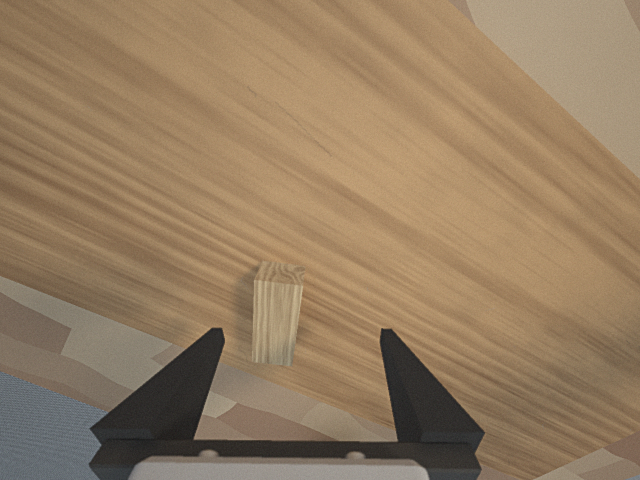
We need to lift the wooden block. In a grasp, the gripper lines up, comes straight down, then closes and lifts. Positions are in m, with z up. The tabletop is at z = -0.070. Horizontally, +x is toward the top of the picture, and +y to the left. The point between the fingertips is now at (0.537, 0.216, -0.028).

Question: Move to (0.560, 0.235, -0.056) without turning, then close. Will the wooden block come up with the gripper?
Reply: No

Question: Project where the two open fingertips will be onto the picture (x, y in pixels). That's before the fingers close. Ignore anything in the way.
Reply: (198, 255) and (335, 255)

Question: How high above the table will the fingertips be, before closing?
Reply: 0.014 m

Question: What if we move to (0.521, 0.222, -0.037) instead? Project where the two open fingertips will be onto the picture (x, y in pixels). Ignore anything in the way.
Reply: (224, 344) and (362, 345)

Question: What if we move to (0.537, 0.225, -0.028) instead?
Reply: (203, 333) and (360, 334)

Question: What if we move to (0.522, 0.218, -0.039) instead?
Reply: (233, 338) and (369, 338)

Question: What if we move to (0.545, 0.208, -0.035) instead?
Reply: (243, 308) and (397, 309)
